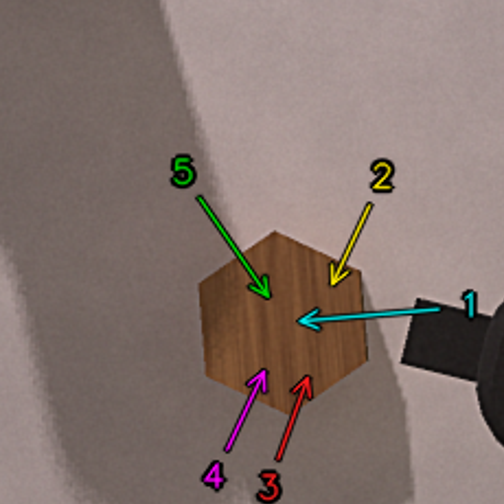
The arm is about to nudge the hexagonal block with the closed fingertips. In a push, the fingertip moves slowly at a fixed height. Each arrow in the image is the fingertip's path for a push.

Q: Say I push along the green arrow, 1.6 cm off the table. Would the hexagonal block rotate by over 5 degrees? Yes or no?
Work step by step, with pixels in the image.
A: The push goes from (199, 197) to (267, 295).
In the image, it goes mostly down.
The center of mass is at (285, 322).
The push's line passes through the center of mass.
Pushing down, through the center of mass, slides it with almost no turn.
Answer: No
